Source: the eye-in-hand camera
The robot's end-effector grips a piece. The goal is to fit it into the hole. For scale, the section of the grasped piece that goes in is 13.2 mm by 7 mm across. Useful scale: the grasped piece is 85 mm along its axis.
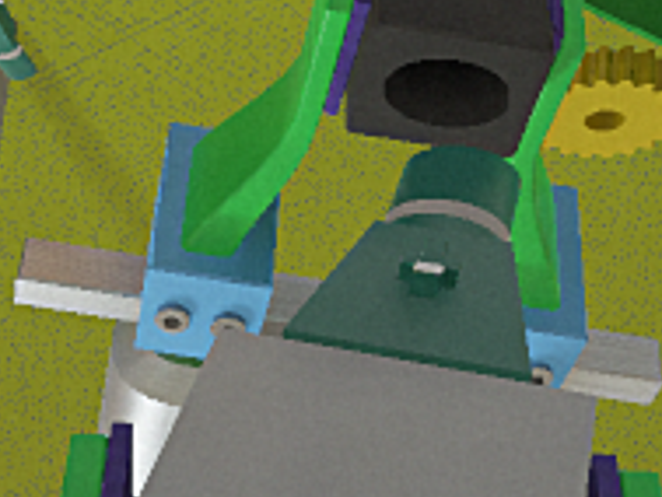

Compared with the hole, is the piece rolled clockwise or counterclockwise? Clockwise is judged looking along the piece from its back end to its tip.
counterclockwise

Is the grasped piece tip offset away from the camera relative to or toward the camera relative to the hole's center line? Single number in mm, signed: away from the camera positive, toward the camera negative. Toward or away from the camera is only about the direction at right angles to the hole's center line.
4.5

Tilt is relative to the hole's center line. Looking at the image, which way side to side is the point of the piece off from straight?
Right

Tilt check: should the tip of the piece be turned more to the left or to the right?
left

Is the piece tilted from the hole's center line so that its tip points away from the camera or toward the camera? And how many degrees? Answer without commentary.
12 degrees away

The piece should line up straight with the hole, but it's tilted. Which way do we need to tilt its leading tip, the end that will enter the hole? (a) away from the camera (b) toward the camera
b
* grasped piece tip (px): [462, 174]
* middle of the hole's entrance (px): [447, 93]
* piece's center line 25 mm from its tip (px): [431, 280]
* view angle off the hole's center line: 33 degrees
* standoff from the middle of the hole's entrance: 9.5 mm
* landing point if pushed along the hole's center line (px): [459, 126]
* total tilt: 15 degrees
